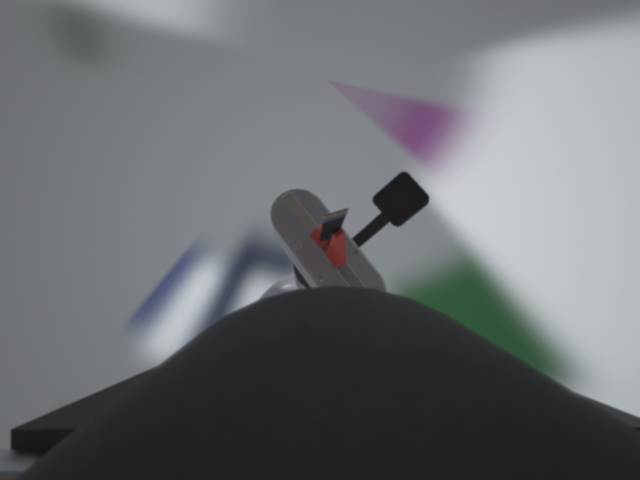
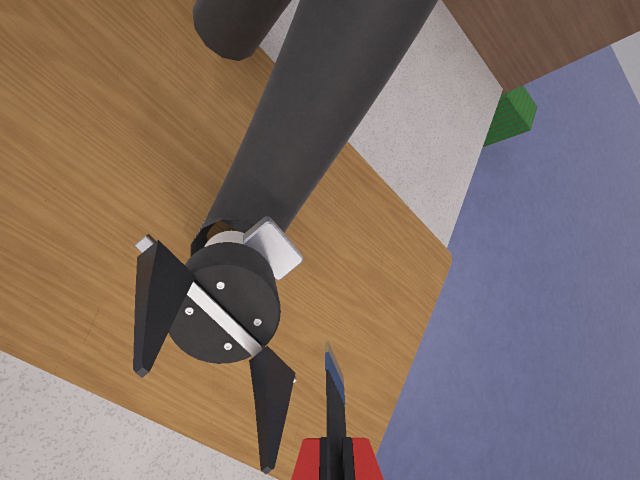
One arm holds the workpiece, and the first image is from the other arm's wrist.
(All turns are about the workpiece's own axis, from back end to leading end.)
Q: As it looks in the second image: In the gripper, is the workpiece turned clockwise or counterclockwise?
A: counterclockwise
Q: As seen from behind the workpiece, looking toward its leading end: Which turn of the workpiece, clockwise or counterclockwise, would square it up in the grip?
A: clockwise
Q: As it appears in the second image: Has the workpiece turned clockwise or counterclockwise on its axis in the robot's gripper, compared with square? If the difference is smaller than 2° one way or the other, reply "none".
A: counterclockwise
